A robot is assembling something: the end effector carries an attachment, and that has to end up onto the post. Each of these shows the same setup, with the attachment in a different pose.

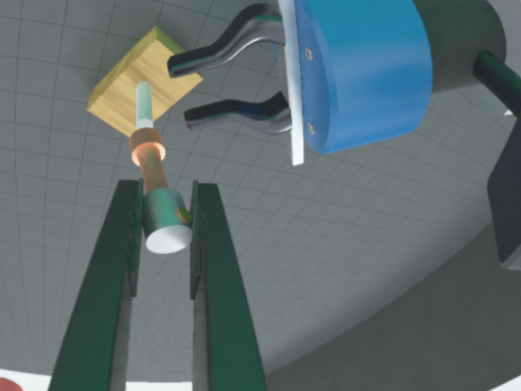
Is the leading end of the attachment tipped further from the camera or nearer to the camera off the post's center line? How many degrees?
0°
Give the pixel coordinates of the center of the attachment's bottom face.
(144, 139)
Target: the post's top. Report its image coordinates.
(144, 125)
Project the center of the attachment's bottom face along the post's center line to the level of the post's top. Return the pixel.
(144, 125)

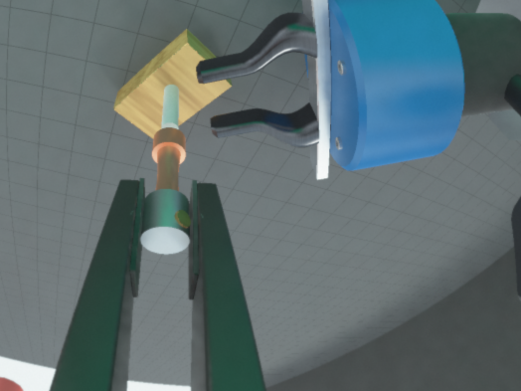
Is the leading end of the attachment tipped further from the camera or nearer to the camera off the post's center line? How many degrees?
0°
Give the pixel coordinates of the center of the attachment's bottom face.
(169, 139)
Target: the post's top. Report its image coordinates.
(169, 129)
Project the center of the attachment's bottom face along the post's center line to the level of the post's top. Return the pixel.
(169, 129)

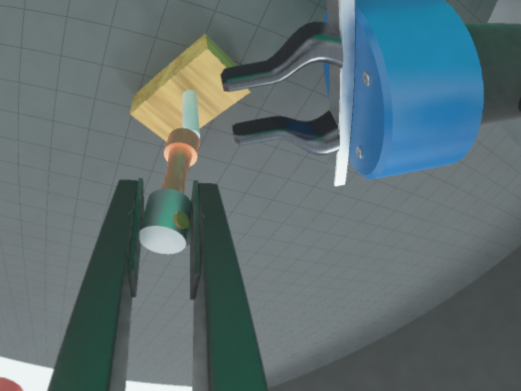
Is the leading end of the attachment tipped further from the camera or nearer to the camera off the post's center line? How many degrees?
0°
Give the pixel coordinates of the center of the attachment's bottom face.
(183, 140)
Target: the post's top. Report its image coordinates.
(191, 136)
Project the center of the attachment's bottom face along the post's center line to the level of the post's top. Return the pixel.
(183, 133)

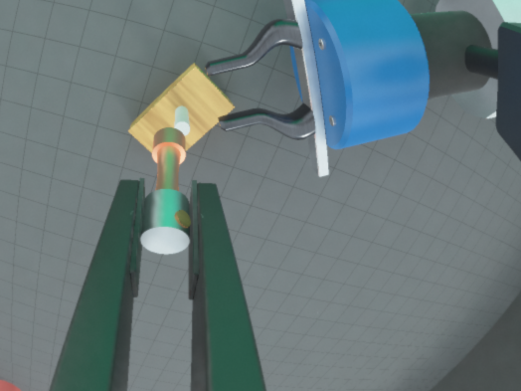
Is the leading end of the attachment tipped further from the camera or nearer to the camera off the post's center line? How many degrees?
21° nearer
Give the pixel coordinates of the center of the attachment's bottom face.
(169, 139)
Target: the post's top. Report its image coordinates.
(182, 129)
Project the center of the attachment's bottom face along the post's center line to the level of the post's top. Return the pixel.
(170, 123)

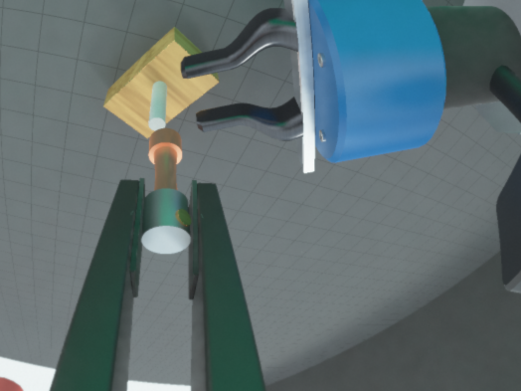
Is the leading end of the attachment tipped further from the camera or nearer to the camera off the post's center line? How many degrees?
1° further
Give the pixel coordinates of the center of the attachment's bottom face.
(165, 140)
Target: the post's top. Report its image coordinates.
(156, 124)
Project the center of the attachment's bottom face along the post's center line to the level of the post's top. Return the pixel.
(166, 124)

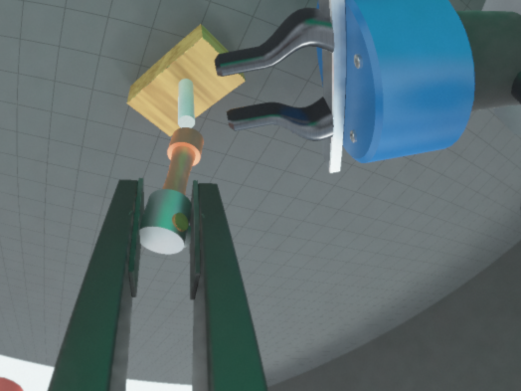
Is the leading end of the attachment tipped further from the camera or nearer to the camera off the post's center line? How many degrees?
1° nearer
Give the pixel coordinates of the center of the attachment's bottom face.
(187, 139)
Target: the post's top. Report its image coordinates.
(186, 122)
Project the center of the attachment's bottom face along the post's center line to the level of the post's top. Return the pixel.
(187, 124)
